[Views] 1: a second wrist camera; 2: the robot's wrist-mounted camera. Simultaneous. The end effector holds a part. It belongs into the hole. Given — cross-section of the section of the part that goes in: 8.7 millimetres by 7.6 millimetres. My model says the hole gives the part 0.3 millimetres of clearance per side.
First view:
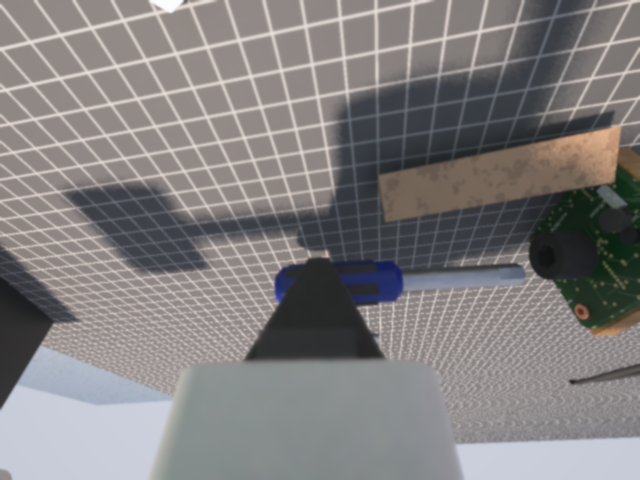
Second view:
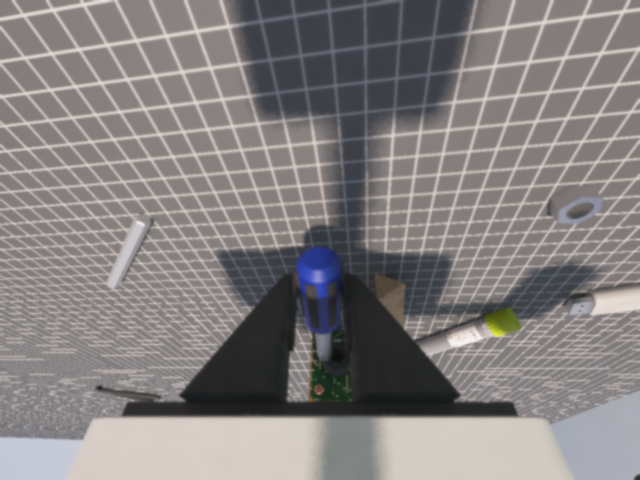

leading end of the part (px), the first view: (519, 273)
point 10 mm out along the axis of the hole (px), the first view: (518, 257)
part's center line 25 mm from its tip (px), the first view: (455, 277)

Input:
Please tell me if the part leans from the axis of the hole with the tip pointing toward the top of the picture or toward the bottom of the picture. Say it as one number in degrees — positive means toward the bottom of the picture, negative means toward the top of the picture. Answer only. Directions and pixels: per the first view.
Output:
-1
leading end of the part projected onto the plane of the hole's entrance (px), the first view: (536, 273)

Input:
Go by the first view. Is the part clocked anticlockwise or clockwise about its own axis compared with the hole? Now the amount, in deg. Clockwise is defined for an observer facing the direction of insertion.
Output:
2° anticlockwise
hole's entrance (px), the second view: (337, 355)

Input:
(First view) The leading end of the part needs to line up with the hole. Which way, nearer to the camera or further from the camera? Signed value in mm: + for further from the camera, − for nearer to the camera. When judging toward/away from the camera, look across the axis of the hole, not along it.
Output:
-5.4

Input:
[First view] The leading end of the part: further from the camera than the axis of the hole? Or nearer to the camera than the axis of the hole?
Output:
further
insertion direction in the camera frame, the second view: [0.00, 0.66, 0.75]
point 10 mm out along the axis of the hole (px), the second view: (337, 349)
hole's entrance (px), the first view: (544, 256)

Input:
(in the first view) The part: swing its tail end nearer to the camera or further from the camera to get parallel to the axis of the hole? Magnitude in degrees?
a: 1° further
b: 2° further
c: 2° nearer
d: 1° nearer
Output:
c
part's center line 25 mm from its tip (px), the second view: (323, 338)
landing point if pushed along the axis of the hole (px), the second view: (324, 358)
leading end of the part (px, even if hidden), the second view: (324, 354)

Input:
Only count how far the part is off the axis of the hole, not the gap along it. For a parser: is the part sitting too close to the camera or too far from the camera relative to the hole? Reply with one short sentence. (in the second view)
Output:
It is too close to the camera.

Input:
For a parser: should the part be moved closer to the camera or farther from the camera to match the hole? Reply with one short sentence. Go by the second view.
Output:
It should be moved farther from the camera.

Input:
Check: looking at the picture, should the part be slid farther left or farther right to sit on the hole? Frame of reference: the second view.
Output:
Farther right
